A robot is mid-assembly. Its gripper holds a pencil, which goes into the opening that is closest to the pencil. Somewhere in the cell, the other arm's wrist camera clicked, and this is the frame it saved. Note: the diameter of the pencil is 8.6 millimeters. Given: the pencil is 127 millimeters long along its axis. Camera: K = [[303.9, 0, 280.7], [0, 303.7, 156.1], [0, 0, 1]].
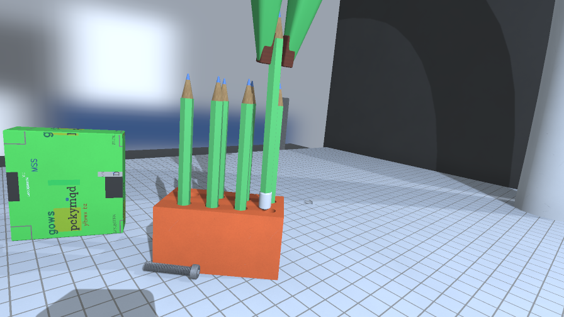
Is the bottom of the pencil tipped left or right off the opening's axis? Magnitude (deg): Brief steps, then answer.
Bottom at [264, 207]
50 mm back along its center line: [269, 138]
If it were straight, that would be at [270, 137]
The difference has a component of 0.5 px left
At about 1.51 px/mm, that's 0.5 / 1.51 = 0.3 mm
Its rear end leans asin(0.3 / 50) = 0° that way
Answer: 0°

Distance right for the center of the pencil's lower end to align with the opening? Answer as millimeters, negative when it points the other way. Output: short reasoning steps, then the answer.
Bottom at [264, 207], opening at [268, 210]
Gap along the axis ≈ 0.5 mm
Pushed straight in, it lands at [264, 208]
Its miss has a component of 4.3 px left
Scale that way ≈ 1.44 px/mm
Offset = 4.3 / 1.44 = 3.0 mm
Answer: 3.0

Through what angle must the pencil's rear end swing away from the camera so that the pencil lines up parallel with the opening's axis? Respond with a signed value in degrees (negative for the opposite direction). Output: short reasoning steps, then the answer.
If it were straight, the pencil would be seen about 70° from end-on
It's seen about 63° from end-on
Its rear end leans 70 - 63 = 7° towards the camera, so its bottom points away from the camera
Answer: 7
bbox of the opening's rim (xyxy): [261, 207, 275, 213]
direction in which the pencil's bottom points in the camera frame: [-0.08, 0.95, 0.29]
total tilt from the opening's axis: 6°
